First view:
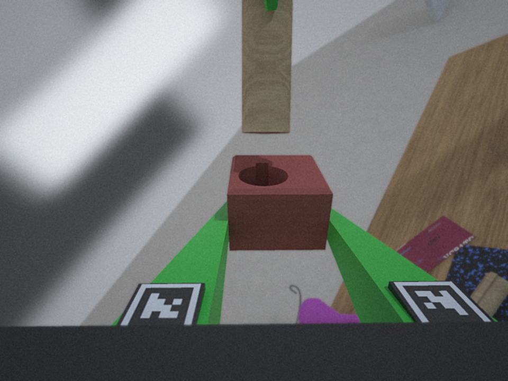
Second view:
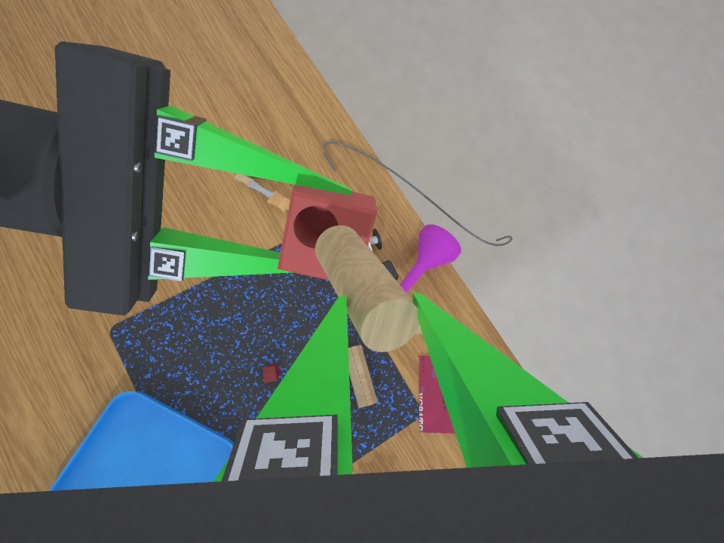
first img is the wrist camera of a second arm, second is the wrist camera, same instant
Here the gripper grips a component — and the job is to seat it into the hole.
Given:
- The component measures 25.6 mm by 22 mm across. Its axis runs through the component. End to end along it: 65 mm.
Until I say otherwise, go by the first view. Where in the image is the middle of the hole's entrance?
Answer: (263, 175)
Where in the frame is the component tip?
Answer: (265, 132)
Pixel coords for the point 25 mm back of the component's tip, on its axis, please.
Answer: (266, 75)
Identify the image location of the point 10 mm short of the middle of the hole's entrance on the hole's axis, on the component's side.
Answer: (263, 154)
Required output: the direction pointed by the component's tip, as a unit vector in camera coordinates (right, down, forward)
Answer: [-0.01, 0.99, 0.15]
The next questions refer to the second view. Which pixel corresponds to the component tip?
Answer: (337, 247)
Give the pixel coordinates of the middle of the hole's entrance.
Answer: (315, 227)
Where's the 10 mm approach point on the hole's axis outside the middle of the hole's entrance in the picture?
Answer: (314, 234)
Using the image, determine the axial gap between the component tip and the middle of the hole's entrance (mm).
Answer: 15.9
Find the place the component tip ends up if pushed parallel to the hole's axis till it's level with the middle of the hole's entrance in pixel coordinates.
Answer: (338, 235)
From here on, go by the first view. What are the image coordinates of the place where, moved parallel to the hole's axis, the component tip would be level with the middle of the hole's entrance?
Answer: (265, 165)
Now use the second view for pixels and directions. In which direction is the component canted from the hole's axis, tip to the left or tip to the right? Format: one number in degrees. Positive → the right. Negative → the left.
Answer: -18
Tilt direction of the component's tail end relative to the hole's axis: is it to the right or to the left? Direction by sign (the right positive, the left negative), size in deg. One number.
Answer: +18
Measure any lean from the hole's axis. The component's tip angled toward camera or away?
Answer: toward
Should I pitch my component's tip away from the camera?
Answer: Yes.
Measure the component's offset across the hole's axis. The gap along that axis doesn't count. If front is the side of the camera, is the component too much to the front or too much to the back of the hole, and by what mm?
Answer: Too much to the back, 2.3 mm.
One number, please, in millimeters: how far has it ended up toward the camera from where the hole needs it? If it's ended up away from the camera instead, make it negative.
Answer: -2.3 mm
